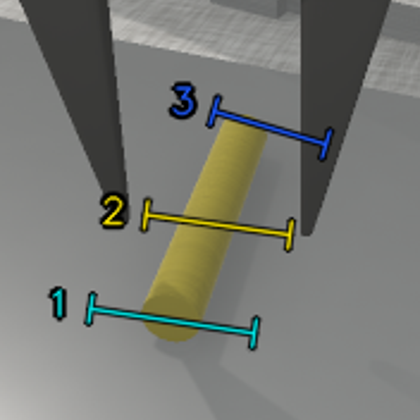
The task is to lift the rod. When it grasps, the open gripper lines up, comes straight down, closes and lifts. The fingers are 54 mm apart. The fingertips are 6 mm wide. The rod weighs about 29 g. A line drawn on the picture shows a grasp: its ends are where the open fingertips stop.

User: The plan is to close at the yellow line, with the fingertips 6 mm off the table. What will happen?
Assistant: It's held firmly, and lifts cleanly.
